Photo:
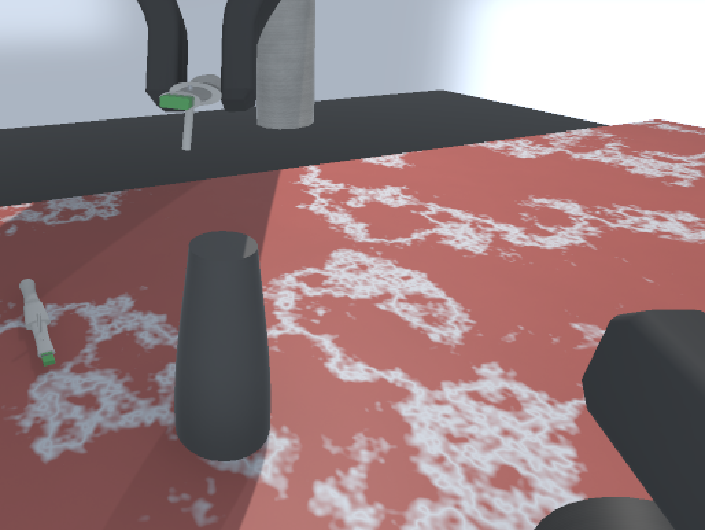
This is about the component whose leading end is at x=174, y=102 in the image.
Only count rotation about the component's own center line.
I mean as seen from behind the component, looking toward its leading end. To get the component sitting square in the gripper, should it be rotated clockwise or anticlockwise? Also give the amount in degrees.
Clockwise, 7°
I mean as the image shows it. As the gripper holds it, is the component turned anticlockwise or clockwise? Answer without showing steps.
Clockwise
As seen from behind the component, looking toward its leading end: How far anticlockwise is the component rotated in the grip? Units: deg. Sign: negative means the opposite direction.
7
